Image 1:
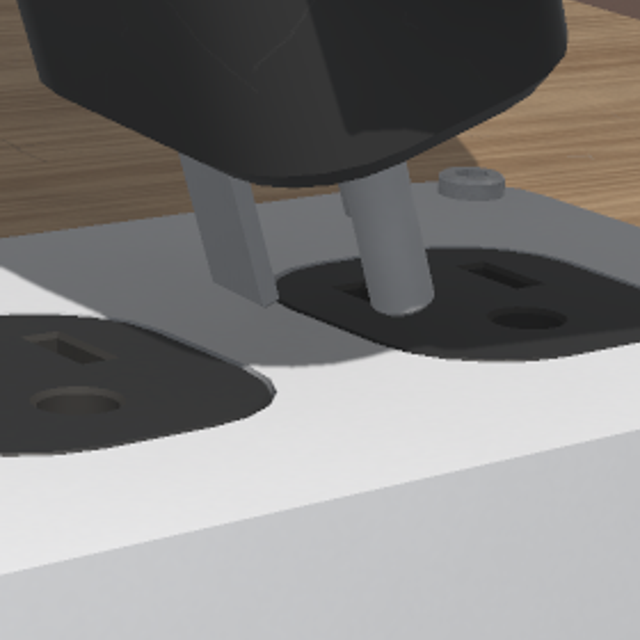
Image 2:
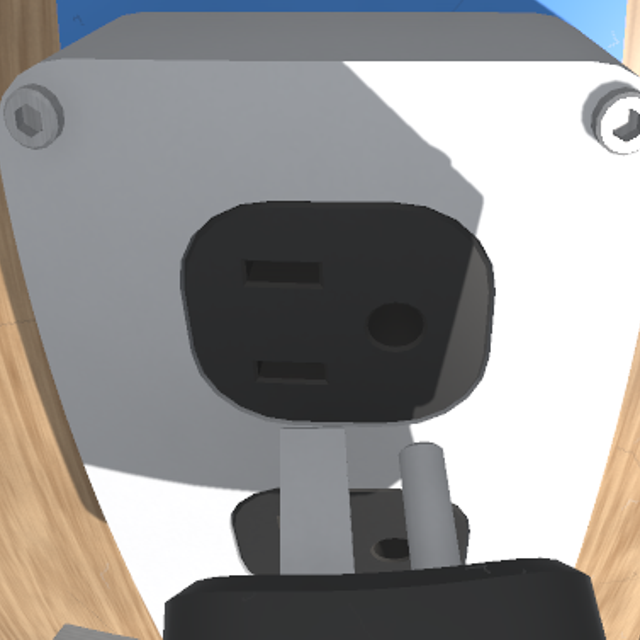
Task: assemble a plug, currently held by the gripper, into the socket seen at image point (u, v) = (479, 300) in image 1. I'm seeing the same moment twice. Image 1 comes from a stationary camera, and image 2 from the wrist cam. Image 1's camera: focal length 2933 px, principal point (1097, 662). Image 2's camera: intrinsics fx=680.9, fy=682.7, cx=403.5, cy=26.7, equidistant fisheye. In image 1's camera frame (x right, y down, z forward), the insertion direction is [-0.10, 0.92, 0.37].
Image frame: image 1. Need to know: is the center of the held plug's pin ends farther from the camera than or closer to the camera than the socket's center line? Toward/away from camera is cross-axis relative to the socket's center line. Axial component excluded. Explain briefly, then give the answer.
Image 1: tip at (355, 280), socket at (479, 300)
Image 2: tip at (365, 452), socket at (337, 327)
Let g be the gap along the axis, d the offset away from image 1's camera, and s the offset to the right in image 1
s ≈ -9.5 mm
In image 1 it looks 1.1 mm out along the axis: 0.96 g + 0.27 d + 0.01 s = 1.1
In image 2 it looks 3.9 mm across the axis (right is positive): -0.84 d + 0.54 s = 3.9
Solving: g = 4.3 mm, d = -10.8 mm
Answer: Closer

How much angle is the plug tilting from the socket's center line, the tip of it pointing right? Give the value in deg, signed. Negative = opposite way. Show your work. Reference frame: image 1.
Tip at (355, 280)
20 mm back along its center line: (299, 40)
If it were straight, that would be at (356, 17)
The difference has a component of 55.4 px left
At about 14.16 px/mm, that's 55.4 / 14.16 = 3.9 mm
Its back end leans asin(3.9 / 20) = 11° that way, so its tip points right
Answer: 11

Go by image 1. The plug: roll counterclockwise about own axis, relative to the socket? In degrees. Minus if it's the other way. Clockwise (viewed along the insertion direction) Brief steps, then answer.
Across its tip, its midline runs from (280, 319) to (427, 242)
Matched to the socket, that would run from (280, 319) to (427, 242)
So it's rolled about 0°
Answer: 0

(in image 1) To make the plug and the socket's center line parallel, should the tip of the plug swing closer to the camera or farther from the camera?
Closer
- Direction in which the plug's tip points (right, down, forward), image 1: [0.05, 0.79, 0.61]
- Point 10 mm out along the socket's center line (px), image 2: (332, 393)
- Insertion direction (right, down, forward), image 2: [-0.04, -0.21, 0.98]
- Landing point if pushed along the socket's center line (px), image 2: (365, 425)
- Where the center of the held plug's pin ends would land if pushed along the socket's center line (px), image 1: (355, 333)

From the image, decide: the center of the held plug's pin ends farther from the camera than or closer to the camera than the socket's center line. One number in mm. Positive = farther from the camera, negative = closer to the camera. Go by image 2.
14.1

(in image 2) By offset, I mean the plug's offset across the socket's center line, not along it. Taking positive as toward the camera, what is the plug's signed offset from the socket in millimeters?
-14.1 mm
